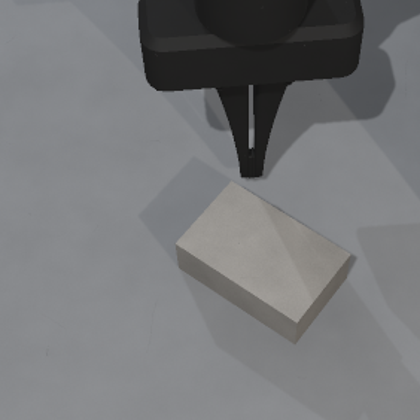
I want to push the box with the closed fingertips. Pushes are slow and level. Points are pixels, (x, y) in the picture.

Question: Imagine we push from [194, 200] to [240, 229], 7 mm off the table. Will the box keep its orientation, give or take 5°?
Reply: No
